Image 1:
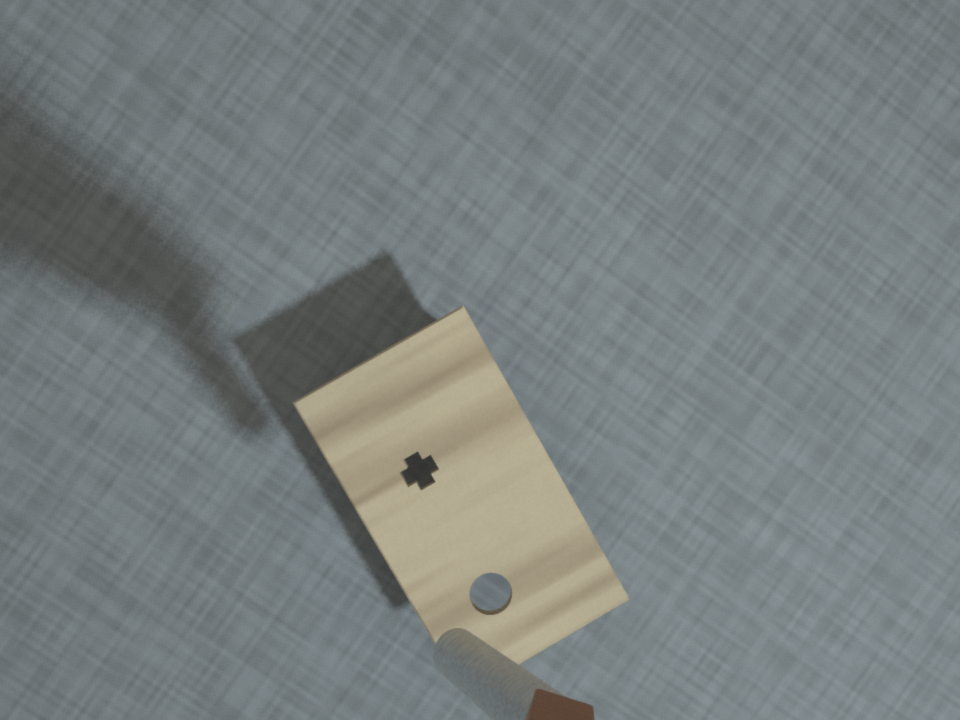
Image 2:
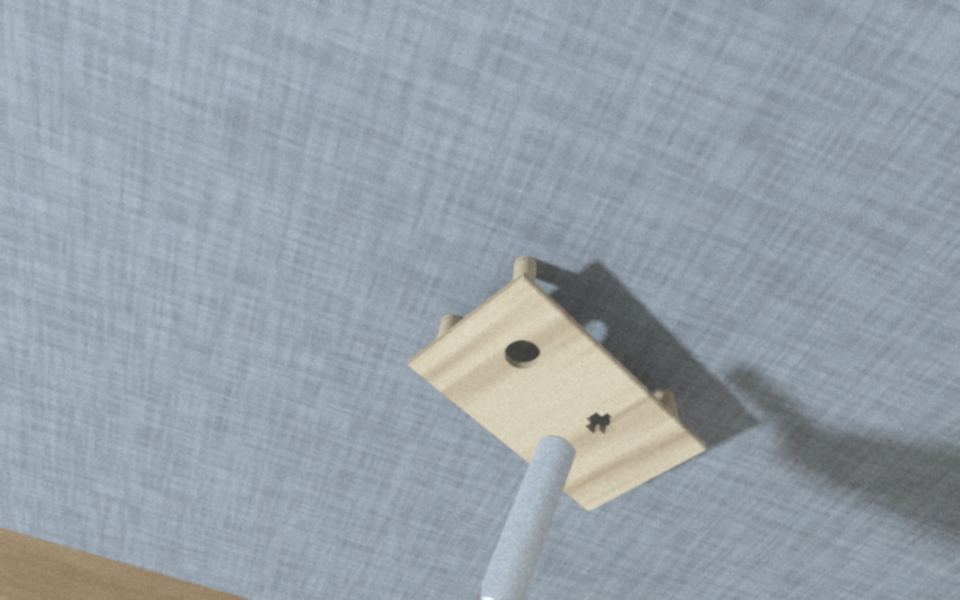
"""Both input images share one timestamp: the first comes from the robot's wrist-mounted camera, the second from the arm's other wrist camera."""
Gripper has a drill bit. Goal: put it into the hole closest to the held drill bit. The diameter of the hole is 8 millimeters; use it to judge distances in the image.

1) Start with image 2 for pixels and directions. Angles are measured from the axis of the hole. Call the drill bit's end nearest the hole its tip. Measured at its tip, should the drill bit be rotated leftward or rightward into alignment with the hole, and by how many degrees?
Leftward, 17°

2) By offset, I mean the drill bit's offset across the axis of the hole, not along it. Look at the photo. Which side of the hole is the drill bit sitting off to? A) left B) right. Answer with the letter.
B

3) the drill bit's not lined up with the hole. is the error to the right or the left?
to the right

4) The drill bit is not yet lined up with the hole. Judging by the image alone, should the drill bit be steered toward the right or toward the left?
Toward the left

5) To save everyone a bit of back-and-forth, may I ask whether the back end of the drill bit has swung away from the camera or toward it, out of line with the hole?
Away

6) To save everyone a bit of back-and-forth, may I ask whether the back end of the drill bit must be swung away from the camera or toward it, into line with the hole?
Toward

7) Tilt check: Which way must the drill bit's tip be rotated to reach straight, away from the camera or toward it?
The tip must be rotated 12° away from the camera.
